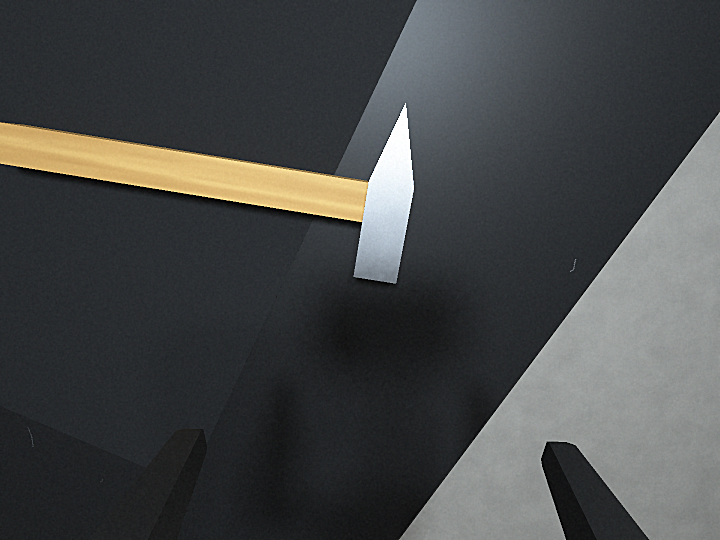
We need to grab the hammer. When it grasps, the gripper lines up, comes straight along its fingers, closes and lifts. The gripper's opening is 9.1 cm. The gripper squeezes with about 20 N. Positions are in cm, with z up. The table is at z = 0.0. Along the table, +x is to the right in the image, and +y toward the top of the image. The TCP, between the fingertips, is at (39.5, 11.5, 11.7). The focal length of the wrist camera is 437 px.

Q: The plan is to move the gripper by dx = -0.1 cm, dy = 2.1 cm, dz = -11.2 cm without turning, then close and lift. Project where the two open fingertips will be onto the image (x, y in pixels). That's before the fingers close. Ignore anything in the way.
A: (280, 265) and (460, 270)

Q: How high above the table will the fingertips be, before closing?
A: 0.6 cm

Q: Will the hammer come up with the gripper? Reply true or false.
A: true
